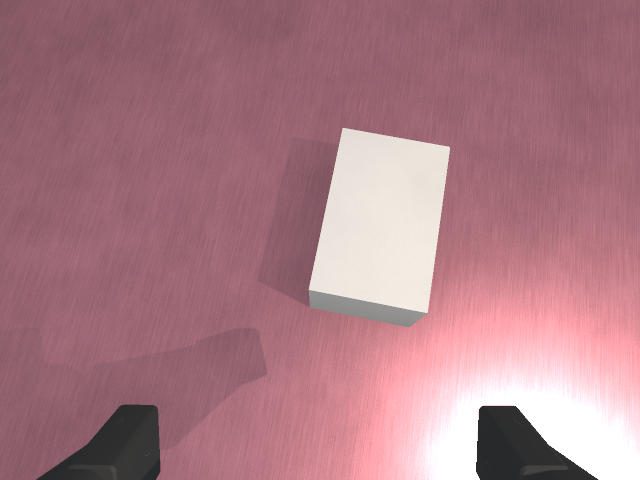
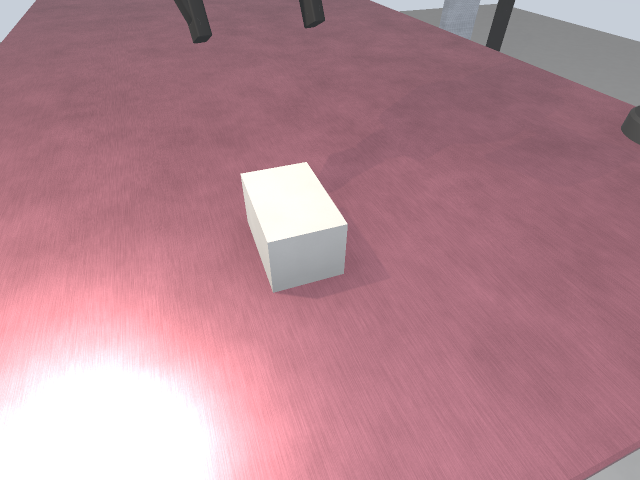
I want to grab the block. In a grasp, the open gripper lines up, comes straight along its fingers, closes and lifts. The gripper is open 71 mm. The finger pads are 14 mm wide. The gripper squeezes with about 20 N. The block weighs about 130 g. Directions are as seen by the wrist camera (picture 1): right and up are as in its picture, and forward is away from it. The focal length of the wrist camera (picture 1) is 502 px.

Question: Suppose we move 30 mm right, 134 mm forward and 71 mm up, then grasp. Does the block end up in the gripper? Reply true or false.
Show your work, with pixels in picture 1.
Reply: Open fingertips: [308, 185] and [452, 186]
Their height above the table: 8 mm
Way in: clear.
The fingers overlap it by 40 mm from their tips.
Width at the pads: 51 mm
Once gripped, the pads press on it about 5° from head-on.
Weight: about 130 g
Center of mass: [377, 231]
The pads can hold that.
Answer: true
